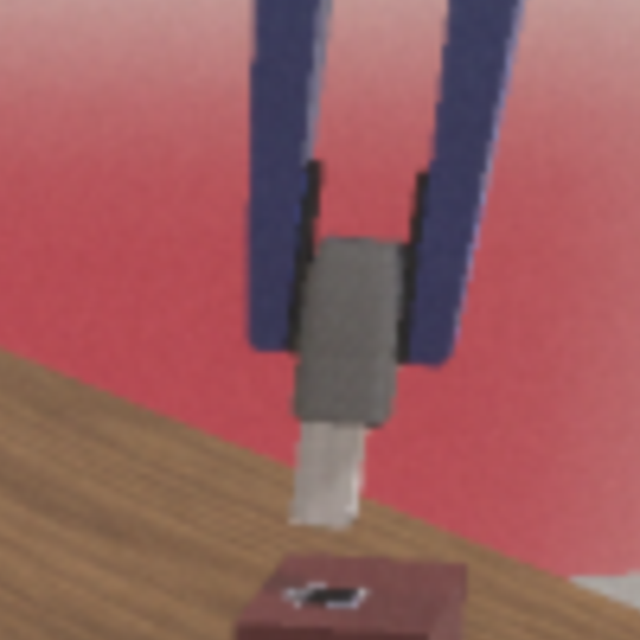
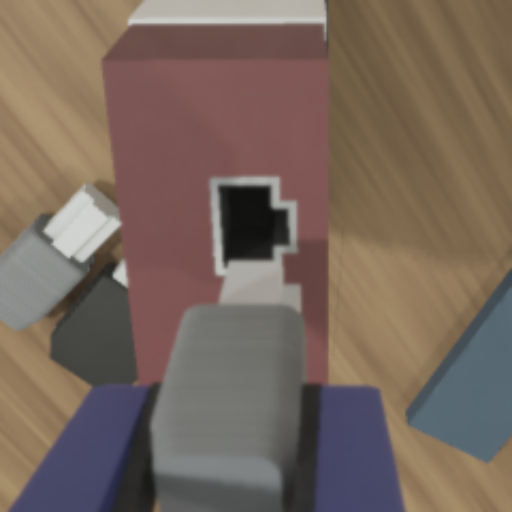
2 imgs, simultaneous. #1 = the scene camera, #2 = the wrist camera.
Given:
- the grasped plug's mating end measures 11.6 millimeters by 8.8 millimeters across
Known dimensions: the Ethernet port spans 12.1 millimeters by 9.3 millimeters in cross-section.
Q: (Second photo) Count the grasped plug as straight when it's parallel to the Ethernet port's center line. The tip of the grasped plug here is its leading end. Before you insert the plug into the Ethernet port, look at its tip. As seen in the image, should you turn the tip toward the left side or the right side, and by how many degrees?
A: The left side, 2 degrees
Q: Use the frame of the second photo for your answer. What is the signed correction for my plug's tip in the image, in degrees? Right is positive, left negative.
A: -2°
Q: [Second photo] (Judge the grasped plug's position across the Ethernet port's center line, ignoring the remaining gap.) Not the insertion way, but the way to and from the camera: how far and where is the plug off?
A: 5.9 mm too far from the camera
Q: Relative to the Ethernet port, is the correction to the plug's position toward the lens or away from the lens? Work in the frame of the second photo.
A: Toward the lens
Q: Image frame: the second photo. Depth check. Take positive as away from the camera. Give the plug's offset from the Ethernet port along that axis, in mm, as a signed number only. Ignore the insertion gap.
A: +5.9
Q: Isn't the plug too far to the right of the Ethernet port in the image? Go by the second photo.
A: Yes
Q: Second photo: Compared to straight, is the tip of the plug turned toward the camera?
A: Yes
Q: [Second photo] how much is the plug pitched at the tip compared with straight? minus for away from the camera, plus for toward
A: +3°
